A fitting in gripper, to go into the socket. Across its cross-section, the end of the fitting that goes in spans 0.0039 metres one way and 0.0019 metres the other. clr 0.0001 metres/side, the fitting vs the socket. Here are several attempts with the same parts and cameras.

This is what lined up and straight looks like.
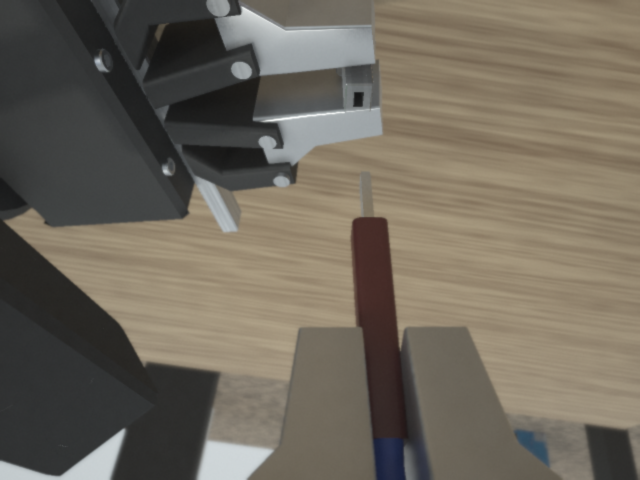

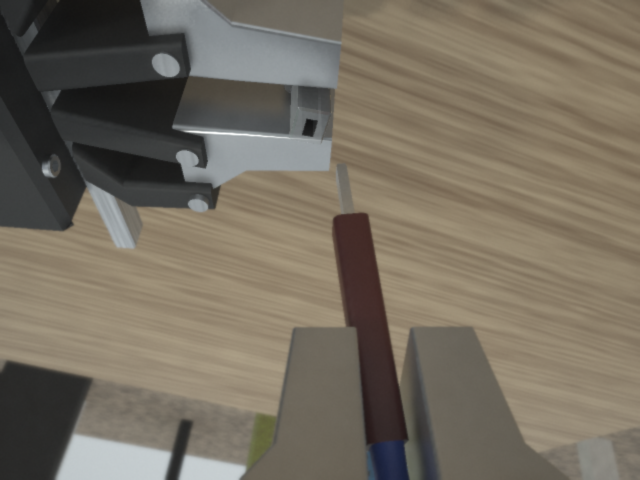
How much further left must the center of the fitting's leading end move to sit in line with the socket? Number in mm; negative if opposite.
6

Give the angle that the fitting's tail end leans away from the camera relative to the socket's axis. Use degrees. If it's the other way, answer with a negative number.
4

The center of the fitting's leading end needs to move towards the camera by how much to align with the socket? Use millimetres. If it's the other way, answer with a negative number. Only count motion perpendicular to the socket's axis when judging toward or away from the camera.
9

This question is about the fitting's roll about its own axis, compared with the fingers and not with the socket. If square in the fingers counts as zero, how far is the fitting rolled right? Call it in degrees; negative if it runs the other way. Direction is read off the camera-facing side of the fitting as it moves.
0
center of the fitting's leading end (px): (340, 168)
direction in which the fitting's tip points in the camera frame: [-0.11, -0.86, 0.50]

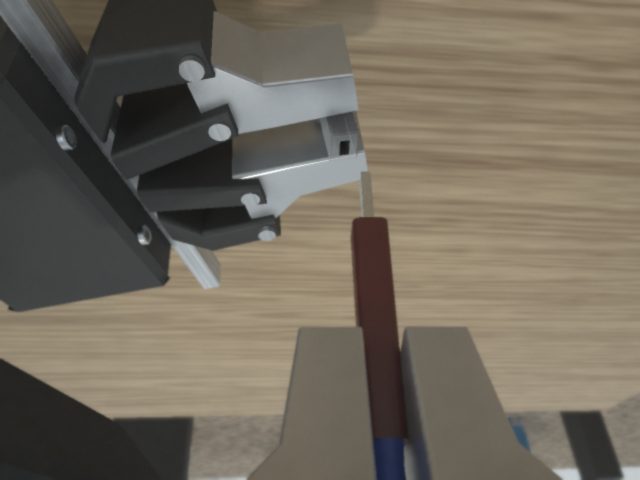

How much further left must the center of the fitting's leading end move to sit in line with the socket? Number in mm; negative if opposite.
2

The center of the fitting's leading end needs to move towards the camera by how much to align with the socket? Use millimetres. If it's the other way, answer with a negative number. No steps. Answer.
-2

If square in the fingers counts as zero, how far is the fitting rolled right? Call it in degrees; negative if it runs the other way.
0
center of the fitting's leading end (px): (364, 176)
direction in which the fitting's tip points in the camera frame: [-0.01, -0.82, 0.57]

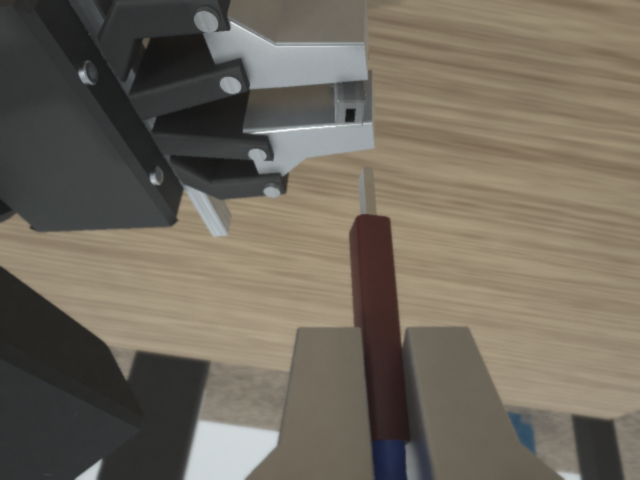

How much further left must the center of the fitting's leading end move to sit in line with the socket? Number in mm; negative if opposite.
2

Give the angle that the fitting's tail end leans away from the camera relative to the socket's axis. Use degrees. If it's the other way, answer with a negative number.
0

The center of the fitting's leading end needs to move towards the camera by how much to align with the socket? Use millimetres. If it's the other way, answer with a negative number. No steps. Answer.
-2

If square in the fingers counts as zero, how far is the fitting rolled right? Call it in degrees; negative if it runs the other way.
10
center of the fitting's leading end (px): (365, 171)
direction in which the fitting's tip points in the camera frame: [-0.01, -0.84, 0.54]

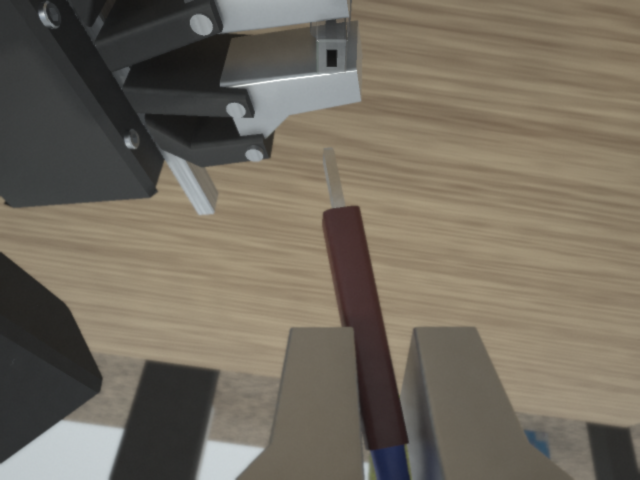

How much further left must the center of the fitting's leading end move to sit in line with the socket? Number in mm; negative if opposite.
-1

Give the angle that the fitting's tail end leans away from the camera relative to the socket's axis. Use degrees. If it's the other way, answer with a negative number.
13

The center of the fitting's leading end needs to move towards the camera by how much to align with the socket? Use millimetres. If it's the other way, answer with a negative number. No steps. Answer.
3

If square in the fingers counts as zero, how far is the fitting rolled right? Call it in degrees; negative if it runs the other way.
1
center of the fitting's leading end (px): (327, 152)
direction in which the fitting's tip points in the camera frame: [-0.17, -0.92, 0.36]

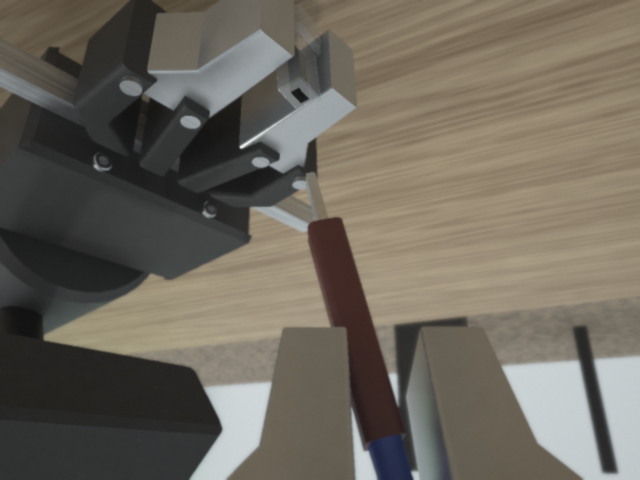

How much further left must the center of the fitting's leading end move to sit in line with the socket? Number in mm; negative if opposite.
1

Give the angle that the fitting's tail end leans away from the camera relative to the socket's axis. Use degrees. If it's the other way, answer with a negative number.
-4

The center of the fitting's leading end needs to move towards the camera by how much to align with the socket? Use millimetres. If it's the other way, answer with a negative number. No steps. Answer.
1

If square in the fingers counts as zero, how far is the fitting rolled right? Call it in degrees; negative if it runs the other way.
0
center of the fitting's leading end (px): (309, 177)
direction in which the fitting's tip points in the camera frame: [-0.22, -0.81, 0.54]

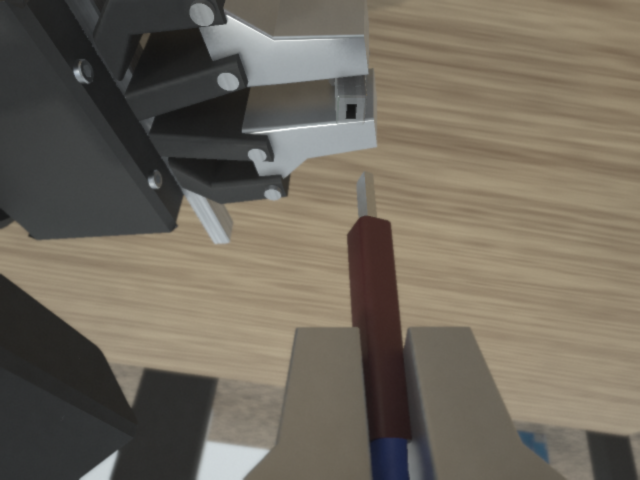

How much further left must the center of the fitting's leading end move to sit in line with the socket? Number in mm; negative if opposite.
2

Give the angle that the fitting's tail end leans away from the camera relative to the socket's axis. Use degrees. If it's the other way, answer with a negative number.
0

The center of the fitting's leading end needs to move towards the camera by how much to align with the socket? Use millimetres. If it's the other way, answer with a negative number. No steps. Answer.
2

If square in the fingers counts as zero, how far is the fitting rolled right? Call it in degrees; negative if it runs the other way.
20
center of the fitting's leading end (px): (364, 176)
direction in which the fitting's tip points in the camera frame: [-0.01, -0.82, 0.57]

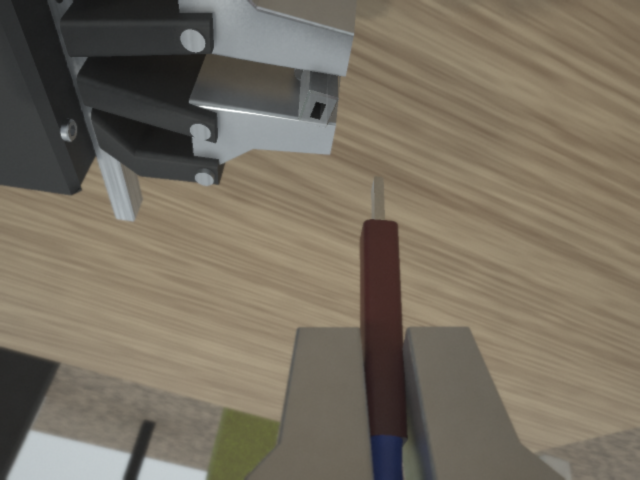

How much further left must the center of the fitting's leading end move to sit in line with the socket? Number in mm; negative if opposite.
12

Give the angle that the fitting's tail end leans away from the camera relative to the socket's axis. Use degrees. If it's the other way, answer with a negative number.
-1

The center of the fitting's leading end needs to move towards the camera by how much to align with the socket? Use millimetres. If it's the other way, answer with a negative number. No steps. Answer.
10

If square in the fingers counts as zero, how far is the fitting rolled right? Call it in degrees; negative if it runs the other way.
3
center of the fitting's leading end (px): (377, 181)
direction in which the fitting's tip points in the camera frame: [0.05, -0.80, 0.60]
